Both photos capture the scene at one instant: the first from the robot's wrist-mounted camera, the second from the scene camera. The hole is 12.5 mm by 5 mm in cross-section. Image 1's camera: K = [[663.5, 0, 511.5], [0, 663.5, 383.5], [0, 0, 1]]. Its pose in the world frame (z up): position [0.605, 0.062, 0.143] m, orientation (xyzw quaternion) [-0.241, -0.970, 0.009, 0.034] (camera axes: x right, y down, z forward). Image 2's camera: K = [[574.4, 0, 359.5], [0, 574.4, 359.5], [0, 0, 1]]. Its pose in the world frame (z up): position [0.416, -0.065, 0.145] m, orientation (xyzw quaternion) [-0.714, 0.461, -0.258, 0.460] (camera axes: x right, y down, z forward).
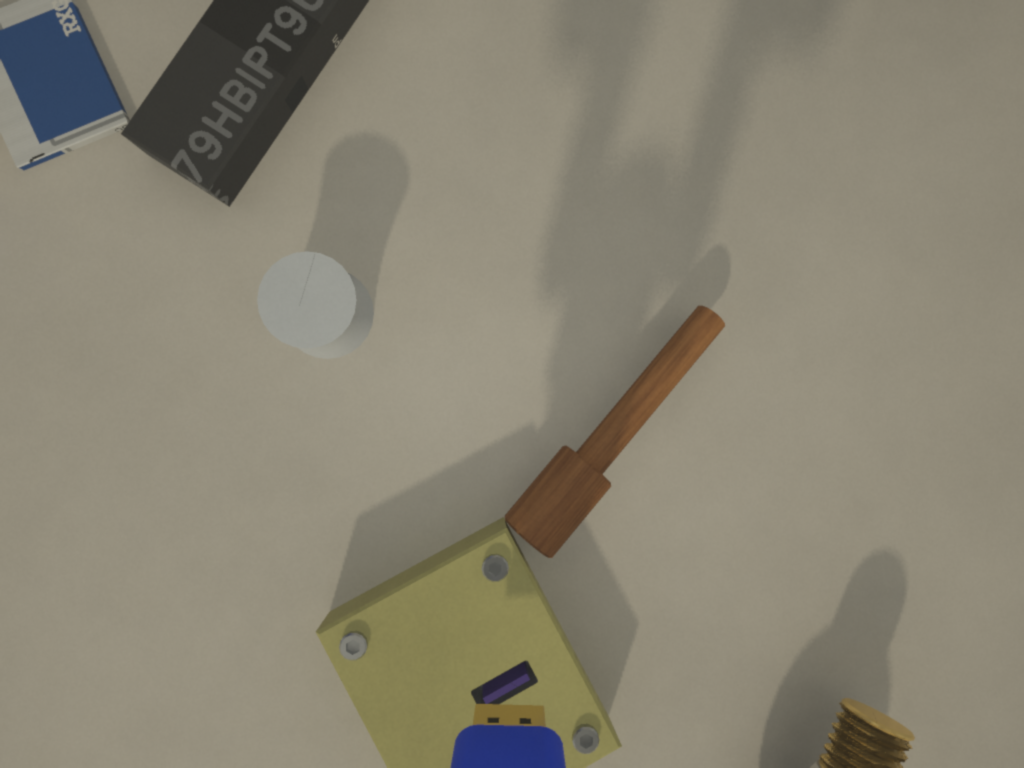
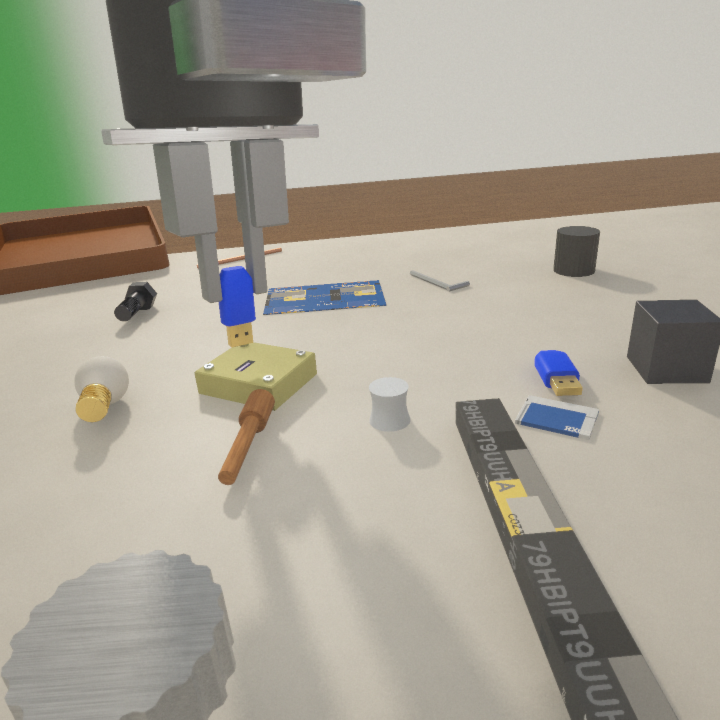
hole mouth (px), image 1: (504, 686)
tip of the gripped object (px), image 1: (509, 716)
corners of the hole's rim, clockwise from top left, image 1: (469, 691), (527, 659), (539, 681), (481, 714)
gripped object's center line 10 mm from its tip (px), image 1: (508, 748)
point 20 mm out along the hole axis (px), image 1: (510, 738)
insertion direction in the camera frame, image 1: [-0.06, 0.03, 1.00]
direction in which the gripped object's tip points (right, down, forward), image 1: [0.01, 0.00, 1.00]
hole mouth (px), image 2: (244, 365)
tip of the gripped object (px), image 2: (240, 344)
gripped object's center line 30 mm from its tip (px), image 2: (234, 286)
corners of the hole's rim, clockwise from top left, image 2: (233, 370), (248, 359), (255, 361), (241, 371)
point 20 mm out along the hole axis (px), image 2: (239, 330)
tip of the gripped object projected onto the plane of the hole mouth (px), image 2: (244, 365)
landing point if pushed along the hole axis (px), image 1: (505, 686)

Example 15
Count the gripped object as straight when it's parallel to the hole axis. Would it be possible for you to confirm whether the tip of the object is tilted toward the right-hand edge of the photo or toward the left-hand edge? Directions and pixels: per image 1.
It is tilted toward the right-hand edge.

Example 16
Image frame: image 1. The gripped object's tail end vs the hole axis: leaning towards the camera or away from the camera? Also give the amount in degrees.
away, 1°

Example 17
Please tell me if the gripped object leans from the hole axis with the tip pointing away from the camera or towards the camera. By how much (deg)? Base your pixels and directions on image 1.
towards, 1°

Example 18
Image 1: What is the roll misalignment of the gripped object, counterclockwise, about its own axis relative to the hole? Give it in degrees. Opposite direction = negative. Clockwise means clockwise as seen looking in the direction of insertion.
-29

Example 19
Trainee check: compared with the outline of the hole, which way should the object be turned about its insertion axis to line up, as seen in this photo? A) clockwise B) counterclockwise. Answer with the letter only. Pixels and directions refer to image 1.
B

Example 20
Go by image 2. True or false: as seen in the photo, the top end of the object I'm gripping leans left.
False

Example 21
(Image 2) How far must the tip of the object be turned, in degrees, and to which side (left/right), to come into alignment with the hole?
3 degrees, right

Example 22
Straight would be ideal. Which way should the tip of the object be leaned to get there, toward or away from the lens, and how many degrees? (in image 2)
Away from the lens, 3°

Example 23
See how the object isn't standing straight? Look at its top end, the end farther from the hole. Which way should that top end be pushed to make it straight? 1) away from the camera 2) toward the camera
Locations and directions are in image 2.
2
